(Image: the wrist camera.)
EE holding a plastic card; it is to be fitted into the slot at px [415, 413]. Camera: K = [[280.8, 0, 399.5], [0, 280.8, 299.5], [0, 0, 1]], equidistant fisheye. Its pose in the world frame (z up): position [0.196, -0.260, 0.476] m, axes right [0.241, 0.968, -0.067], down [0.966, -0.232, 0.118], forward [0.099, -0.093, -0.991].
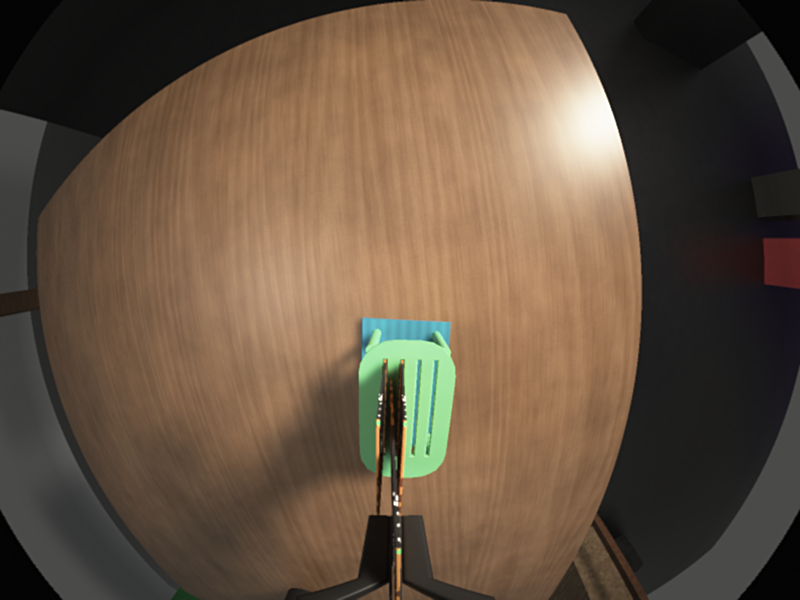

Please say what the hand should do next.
Tilt the plastic card's rear end 2° left, pivoting on its tip. Move the plastic card 12.2 mm right and 8.1 mm closer to the camera. Then guide it straight in.
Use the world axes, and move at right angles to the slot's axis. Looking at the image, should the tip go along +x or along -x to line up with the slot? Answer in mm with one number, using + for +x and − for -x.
-5.4
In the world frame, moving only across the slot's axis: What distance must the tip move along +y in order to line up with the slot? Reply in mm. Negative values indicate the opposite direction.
13.6
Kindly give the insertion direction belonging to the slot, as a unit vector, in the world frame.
[-0.02, -0.07, -1.00]
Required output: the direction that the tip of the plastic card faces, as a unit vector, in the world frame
[-0.03, -0.11, -0.99]
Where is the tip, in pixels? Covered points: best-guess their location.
[391, 429]
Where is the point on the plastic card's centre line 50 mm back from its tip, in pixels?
[393, 505]
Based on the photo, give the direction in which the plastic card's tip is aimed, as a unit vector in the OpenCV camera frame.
[-0.04, -0.12, 0.99]
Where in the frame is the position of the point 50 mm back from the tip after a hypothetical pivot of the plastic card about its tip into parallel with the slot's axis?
[388, 505]
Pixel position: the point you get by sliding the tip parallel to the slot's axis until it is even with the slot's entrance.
[391, 427]
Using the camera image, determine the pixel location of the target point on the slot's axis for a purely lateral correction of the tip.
[415, 415]
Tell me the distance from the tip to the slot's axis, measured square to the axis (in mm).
14.6 mm
